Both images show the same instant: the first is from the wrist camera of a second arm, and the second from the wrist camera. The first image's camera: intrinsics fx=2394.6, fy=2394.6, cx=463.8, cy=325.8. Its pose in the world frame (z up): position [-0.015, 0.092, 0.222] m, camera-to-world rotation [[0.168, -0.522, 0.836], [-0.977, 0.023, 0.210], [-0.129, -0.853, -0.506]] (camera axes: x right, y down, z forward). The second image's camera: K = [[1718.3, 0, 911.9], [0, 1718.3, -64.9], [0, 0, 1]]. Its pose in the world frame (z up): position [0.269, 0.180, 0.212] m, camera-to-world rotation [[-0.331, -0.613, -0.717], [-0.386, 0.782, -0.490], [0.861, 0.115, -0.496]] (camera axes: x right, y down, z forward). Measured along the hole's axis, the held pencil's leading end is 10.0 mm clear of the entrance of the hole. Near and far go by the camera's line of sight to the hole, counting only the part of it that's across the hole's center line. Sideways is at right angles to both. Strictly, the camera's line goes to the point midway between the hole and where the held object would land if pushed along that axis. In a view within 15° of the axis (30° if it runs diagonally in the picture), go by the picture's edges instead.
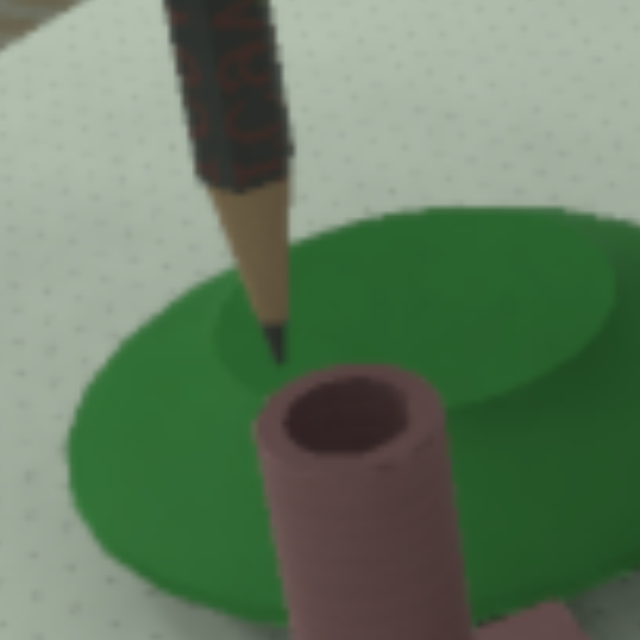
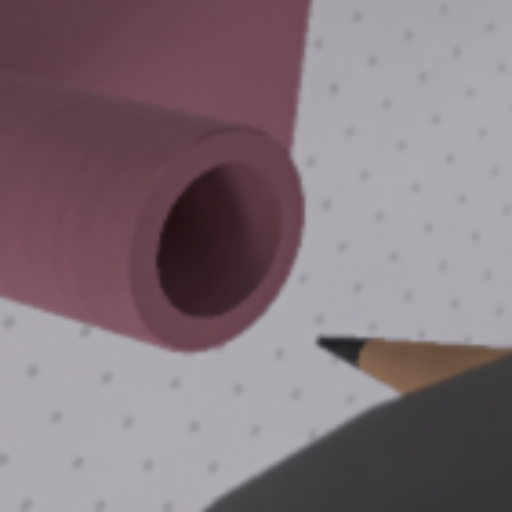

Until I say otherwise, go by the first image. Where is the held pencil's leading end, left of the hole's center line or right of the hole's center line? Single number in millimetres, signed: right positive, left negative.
-5.5
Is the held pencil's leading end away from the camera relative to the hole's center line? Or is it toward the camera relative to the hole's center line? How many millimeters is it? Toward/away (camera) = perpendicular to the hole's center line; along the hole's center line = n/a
toward, 3.6 mm
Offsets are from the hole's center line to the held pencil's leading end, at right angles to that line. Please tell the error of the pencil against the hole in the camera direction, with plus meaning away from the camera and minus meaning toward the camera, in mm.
-3.6 mm
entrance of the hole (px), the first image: (348, 415)
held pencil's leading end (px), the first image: (280, 362)
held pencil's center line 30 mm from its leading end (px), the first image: (231, 80)
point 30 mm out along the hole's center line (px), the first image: (306, 149)
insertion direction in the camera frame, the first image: [0.10, 0.82, 0.56]
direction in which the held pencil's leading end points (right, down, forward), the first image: [0.10, 0.82, 0.56]
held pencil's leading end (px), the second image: (320, 340)
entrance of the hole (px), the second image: (221, 239)
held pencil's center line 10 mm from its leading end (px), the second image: (417, 369)
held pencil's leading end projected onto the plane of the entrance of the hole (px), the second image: (229, 313)
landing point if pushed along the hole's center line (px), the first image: (295, 447)
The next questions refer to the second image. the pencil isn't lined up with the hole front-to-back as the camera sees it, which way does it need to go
forward, toward the camera
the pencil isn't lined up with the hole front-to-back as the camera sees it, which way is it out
back, away from the camera
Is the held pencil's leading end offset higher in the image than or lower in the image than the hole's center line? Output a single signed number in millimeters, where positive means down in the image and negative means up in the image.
5.4
